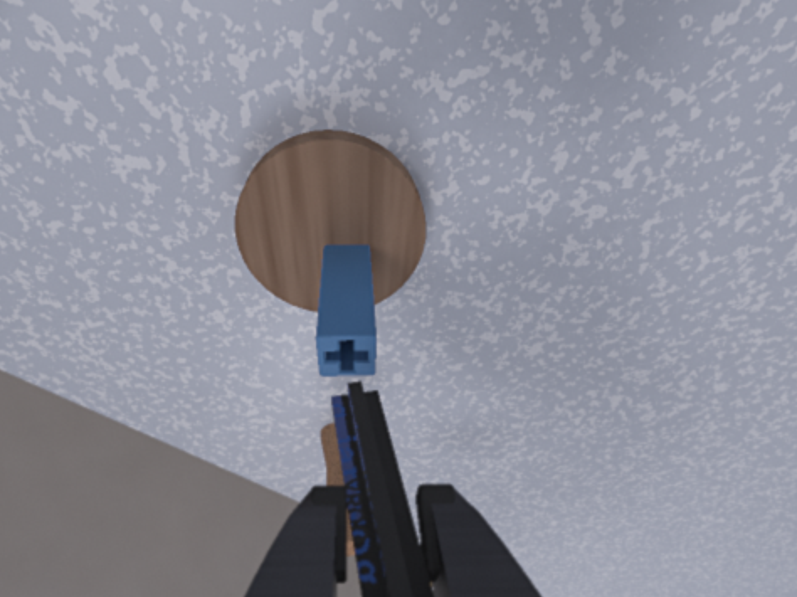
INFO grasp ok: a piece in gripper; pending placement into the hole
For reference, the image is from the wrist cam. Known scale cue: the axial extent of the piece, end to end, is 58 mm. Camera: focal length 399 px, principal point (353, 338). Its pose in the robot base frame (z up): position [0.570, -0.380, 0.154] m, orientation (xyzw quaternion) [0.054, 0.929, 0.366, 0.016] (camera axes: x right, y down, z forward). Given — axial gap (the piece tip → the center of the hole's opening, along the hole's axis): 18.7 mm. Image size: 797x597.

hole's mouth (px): (346, 357)
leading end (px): (354, 397)
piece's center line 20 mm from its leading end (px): (368, 461)
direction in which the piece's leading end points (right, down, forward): [-0.16, -0.67, 0.73]
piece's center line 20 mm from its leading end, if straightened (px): (355, 462)
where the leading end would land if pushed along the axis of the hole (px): (353, 350)
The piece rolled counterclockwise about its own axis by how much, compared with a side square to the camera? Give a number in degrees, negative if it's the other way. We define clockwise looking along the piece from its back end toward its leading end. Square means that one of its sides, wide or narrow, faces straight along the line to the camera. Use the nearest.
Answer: -7
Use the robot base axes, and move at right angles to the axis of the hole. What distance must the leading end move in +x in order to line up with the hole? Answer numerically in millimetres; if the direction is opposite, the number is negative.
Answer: 2.6
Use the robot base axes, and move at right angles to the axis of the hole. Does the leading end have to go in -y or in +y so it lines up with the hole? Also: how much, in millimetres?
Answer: 2.8 mm +y
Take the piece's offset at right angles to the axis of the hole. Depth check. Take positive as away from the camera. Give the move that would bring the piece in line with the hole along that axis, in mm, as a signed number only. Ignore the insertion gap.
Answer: +3.1
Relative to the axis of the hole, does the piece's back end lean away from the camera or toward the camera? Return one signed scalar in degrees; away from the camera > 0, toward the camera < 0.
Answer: 0
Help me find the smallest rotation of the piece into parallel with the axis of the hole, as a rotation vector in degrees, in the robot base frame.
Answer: [1, 9, 0]
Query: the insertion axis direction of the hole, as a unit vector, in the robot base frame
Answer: [0.00, 0.00, -1.00]
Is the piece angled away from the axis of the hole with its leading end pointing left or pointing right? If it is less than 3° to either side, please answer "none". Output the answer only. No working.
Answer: left
